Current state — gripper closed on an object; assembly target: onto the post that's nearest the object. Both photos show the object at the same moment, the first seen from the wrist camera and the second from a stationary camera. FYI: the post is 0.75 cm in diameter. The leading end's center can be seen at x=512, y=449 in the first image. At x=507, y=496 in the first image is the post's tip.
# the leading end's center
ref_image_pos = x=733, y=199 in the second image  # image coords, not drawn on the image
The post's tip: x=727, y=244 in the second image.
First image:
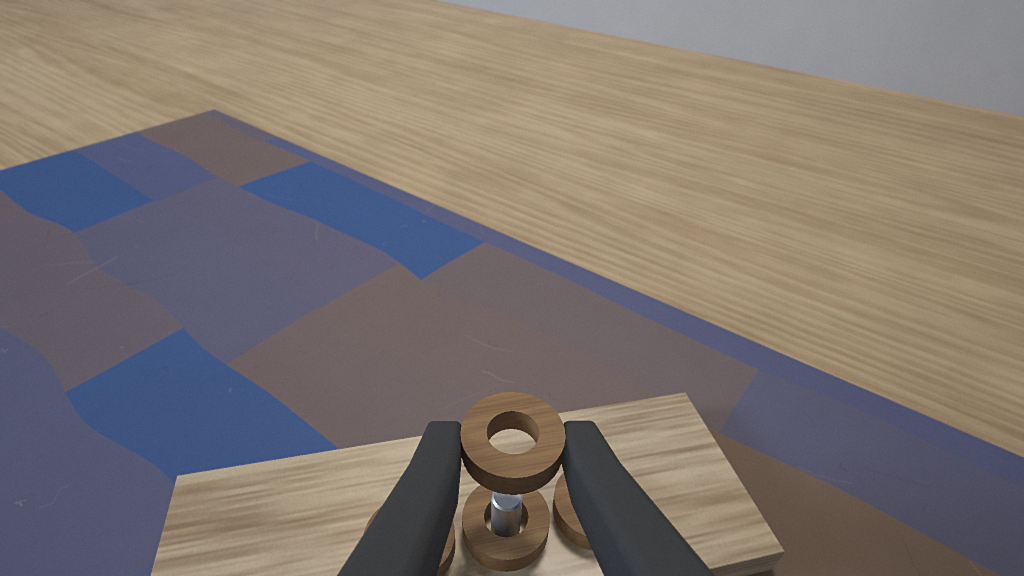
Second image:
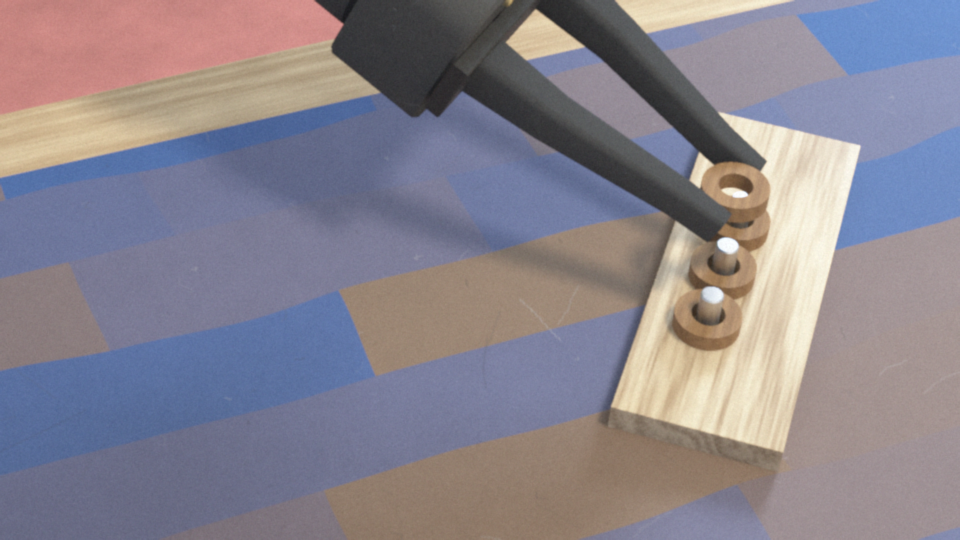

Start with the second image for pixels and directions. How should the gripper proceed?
It's lined up and straight, so guide it straight on.
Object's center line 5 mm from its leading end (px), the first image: x=512, y=435
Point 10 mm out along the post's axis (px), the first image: x=508, y=471
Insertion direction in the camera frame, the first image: [-0.03, 0.79, 0.61]
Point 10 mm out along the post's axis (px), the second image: x=732, y=222
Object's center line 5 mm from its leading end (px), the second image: x=735, y=188
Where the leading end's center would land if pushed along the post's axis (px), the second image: x=723, y=244
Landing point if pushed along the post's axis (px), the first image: x=509, y=500
